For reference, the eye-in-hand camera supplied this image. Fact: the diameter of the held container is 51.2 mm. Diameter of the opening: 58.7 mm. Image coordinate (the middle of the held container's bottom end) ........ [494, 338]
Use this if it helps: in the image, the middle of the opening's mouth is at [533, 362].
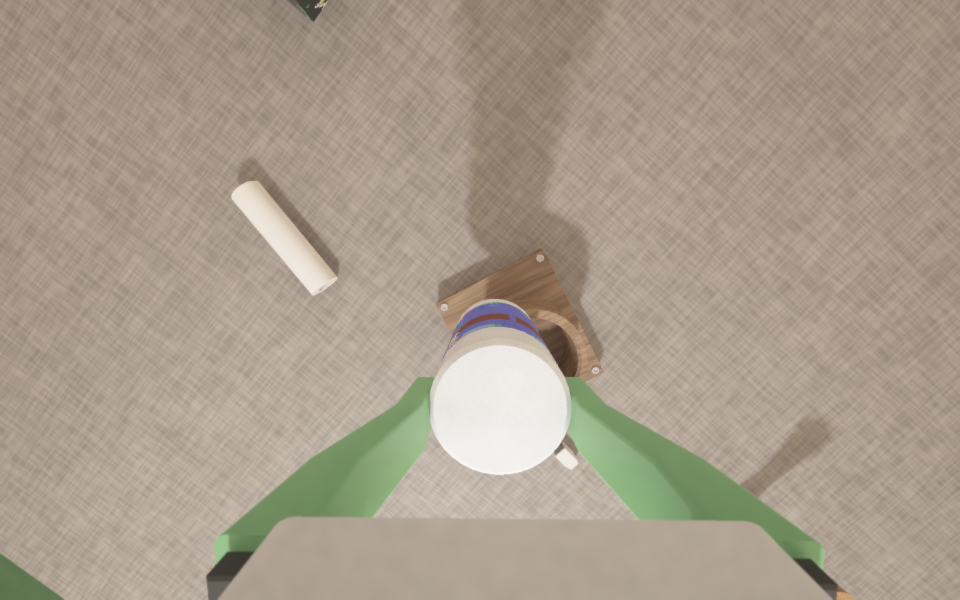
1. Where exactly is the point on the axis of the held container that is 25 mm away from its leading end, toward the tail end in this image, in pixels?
[495, 348]
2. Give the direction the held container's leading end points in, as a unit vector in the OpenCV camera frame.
[0.03, -0.14, 0.99]
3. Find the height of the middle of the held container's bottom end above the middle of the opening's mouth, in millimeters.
9.4
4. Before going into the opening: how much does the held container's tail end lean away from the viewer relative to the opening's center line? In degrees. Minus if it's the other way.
0
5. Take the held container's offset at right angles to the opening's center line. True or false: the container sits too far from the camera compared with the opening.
False
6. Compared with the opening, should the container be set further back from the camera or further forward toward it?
Further back
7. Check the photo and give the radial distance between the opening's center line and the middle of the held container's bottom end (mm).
31.7
